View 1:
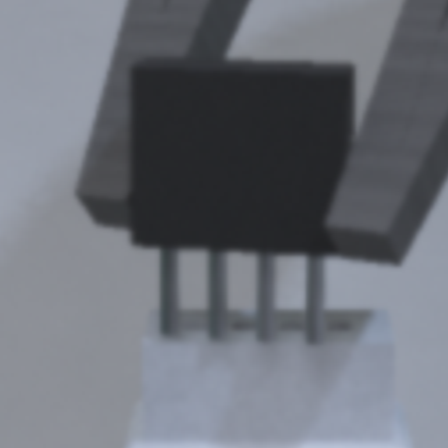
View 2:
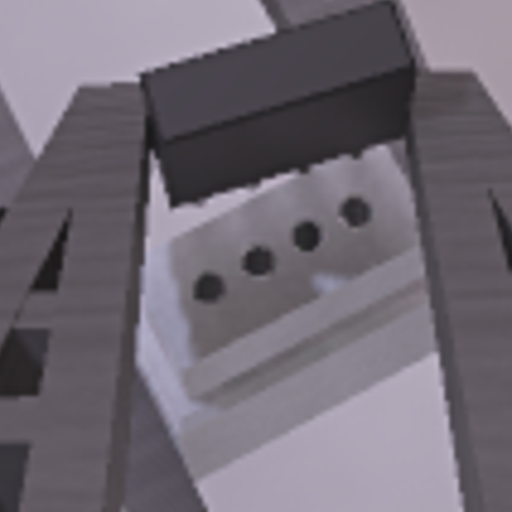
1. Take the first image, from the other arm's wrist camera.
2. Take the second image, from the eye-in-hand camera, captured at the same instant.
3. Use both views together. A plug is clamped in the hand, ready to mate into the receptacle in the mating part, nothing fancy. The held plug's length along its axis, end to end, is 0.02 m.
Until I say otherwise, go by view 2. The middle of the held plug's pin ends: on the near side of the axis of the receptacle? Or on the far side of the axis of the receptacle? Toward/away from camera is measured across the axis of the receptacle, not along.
Far side
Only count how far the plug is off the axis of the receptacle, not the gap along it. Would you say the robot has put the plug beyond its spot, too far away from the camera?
Yes
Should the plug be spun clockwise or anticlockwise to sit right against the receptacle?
anticlockwise
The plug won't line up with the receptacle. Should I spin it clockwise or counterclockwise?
Spin it 10.3° counterclockwise.
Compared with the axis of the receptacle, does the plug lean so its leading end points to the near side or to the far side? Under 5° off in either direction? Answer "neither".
neither
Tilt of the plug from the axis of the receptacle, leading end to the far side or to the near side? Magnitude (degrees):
Far side, 3.2°
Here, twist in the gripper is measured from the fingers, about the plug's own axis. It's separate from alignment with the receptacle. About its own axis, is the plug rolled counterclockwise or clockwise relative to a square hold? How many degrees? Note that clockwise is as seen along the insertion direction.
Counterclockwise, 15.5°
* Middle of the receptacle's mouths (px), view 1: (268, 326)
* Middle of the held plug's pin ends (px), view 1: (241, 338)
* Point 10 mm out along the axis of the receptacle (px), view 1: (268, 195)
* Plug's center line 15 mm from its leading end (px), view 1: (243, 129)
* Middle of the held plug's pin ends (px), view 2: (277, 172)
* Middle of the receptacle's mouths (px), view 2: (282, 248)
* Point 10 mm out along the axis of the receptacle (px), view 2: (281, 195)
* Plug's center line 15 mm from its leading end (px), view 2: (278, 96)
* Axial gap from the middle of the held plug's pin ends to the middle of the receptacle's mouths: 1 mm
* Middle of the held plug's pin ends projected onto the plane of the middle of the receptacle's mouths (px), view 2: (277, 175)
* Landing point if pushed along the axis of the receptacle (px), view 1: (241, 346)
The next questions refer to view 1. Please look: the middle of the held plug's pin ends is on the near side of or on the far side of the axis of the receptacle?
Near side
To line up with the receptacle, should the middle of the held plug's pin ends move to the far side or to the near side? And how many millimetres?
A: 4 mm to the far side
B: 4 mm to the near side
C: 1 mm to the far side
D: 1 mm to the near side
A
